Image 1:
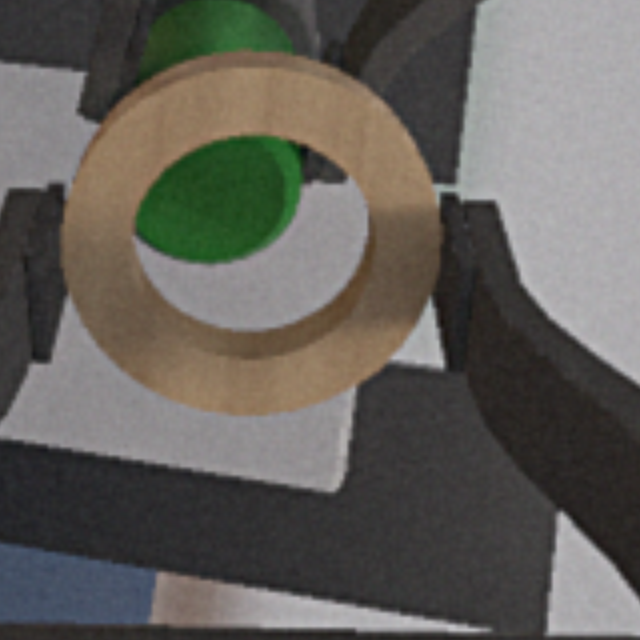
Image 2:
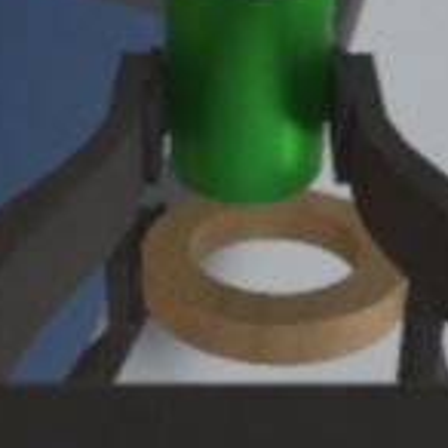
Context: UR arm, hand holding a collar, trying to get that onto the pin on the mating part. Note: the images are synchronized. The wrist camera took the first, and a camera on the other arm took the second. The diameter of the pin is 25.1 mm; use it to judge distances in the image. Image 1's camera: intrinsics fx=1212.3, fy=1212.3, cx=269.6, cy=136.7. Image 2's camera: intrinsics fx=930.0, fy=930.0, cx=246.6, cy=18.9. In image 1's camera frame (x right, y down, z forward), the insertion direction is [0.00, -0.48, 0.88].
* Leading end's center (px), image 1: (251,225)
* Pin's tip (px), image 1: (205,194)
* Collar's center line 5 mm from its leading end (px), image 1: (252,242)
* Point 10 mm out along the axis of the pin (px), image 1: (201,236)
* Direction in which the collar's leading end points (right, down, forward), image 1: [-0.05, -0.33, 0.94]
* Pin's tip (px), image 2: (246,167)
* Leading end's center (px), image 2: (275,244)
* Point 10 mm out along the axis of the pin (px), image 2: (245,216)
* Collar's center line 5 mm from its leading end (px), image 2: (274,271)
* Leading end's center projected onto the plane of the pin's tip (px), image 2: (277,184)
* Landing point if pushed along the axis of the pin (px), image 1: (252,174)

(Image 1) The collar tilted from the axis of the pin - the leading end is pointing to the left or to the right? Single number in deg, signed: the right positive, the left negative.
-2

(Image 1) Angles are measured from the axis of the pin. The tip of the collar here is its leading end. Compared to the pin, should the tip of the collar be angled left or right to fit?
Right.

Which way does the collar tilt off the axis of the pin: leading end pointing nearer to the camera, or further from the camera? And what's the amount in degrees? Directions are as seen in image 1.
10 degrees further

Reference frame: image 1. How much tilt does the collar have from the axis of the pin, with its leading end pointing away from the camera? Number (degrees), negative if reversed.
10

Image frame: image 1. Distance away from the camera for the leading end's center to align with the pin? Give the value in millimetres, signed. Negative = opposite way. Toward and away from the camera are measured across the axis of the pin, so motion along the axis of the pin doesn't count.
3.3

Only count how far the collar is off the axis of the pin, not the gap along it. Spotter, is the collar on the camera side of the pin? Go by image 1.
Yes

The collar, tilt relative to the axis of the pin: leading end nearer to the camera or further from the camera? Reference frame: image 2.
Further

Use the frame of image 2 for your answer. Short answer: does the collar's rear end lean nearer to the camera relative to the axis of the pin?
Yes
